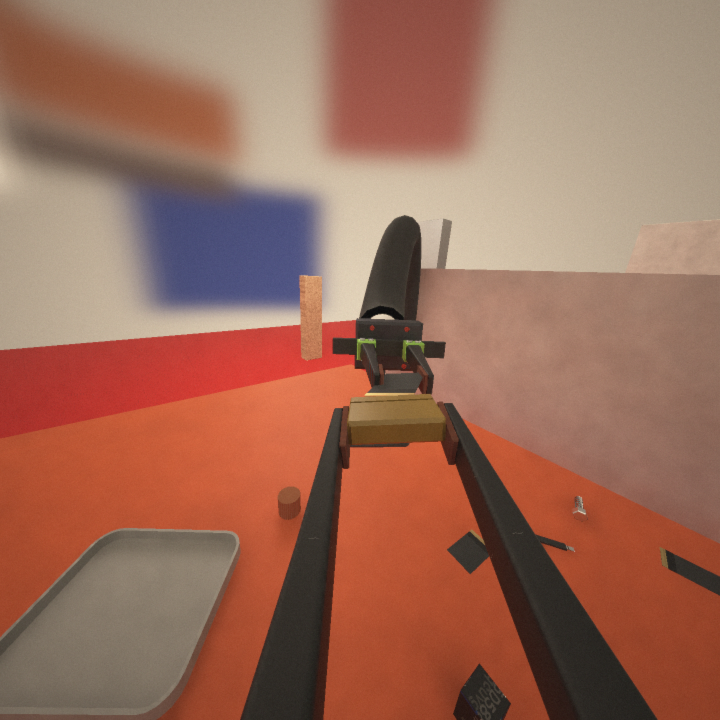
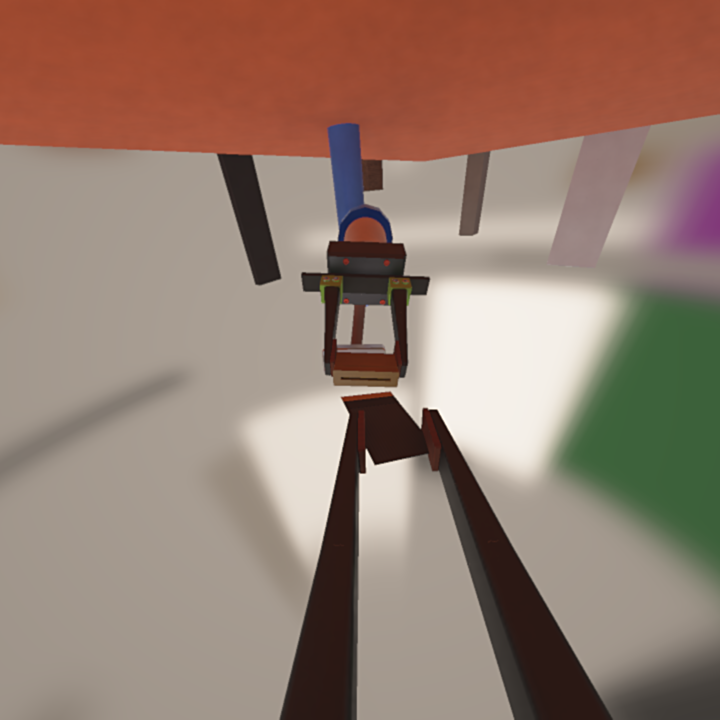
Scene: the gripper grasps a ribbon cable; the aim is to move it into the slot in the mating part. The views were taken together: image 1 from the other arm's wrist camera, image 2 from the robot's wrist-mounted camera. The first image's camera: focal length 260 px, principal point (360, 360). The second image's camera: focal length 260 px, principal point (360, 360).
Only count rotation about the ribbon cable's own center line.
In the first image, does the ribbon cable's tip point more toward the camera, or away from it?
Toward

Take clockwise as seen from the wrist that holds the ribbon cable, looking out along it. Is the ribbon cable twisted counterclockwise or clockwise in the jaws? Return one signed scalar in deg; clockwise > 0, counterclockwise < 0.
11

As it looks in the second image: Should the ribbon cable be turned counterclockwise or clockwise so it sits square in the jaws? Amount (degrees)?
Counterclockwise, 11 degrees

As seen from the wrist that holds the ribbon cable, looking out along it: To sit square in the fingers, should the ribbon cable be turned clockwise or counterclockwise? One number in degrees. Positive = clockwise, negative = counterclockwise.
-11
